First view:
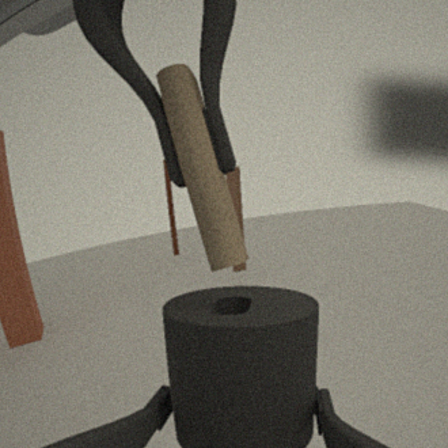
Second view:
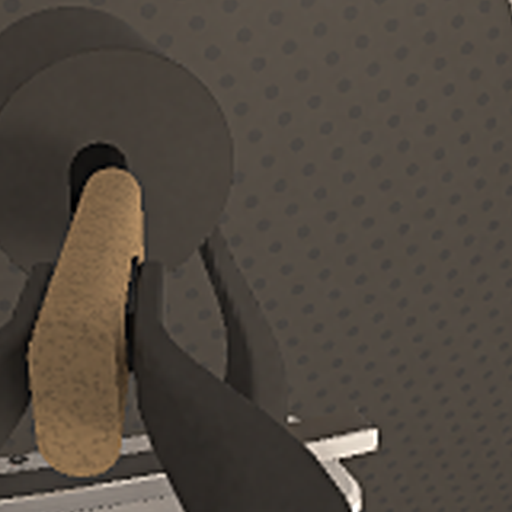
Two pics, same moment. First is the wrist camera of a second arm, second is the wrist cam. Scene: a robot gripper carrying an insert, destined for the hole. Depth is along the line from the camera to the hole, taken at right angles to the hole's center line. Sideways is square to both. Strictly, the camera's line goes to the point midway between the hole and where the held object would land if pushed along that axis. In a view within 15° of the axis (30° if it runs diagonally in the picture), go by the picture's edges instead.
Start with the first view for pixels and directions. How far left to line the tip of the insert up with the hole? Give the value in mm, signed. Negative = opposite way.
-0.1
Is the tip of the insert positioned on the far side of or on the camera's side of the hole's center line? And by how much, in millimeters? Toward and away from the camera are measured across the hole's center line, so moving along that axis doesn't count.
0.3 mm to the camera's side
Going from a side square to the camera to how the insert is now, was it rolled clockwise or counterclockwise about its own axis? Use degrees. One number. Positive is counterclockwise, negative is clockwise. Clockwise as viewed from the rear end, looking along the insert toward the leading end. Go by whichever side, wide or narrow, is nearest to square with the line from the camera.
-9
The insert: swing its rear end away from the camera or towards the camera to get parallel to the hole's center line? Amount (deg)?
7 degrees towards
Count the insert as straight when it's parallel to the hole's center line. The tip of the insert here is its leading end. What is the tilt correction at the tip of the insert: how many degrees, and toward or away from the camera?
7° away from the camera
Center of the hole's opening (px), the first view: [232, 305]
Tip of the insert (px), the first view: [231, 265]
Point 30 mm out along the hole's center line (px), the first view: [230, 184]
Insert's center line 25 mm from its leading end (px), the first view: [203, 169]
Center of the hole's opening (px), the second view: [99, 199]
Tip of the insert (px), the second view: [113, 226]
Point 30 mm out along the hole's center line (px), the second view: [147, 282]
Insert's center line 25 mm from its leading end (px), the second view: [98, 293]
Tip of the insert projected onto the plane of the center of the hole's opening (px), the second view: [99, 201]
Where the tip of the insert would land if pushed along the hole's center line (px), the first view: [232, 305]
